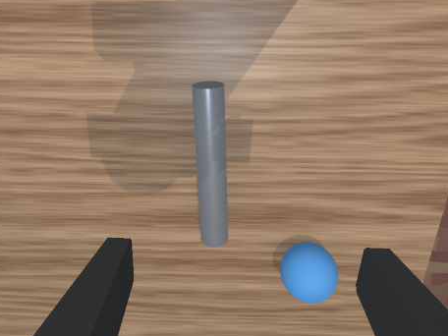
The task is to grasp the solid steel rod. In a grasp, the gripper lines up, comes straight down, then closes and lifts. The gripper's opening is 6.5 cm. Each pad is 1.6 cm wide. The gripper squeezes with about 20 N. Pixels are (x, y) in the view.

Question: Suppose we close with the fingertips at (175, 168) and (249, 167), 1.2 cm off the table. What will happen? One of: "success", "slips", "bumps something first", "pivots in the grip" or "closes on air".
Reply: success
